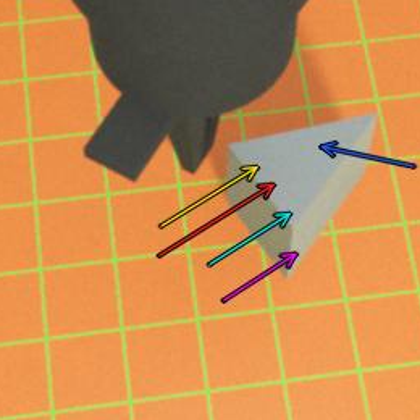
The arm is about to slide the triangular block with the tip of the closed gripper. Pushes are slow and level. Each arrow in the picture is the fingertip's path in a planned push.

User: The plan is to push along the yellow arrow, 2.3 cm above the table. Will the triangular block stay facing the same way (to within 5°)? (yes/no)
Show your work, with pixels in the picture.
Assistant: The push goes from [161, 226] to [256, 167].
In the picture, it goes mostly right.
The center of mass is at [296, 190].
The push's line passes above the center of mass.
Pushing right, above the center of mass, turns it clockwise.
Answer: no
